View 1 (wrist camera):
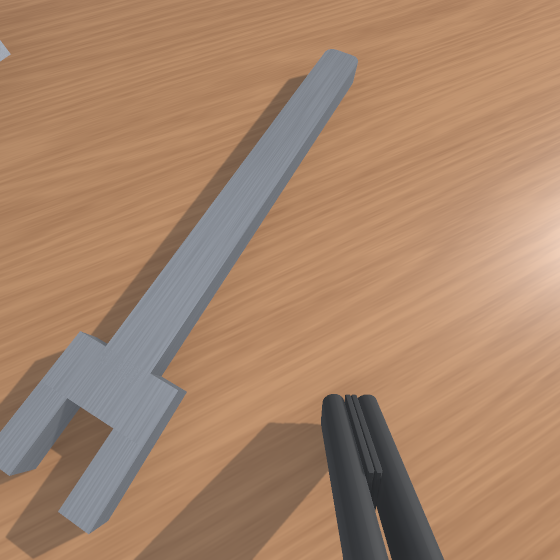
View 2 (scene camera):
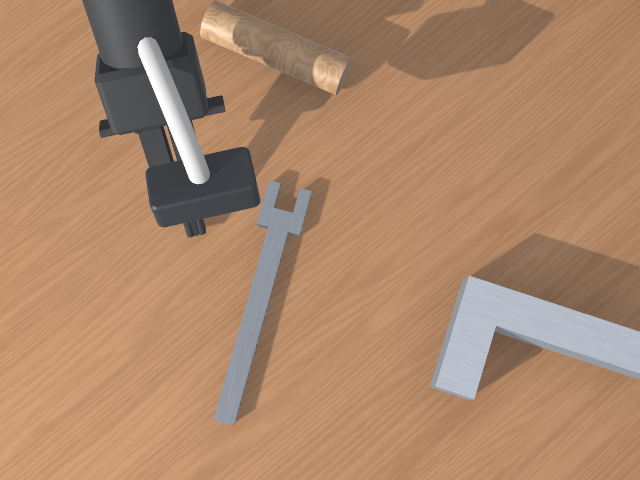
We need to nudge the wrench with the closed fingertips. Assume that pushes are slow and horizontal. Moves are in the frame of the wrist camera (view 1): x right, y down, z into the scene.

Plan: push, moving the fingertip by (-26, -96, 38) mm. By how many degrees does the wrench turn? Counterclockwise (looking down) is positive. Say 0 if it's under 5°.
14
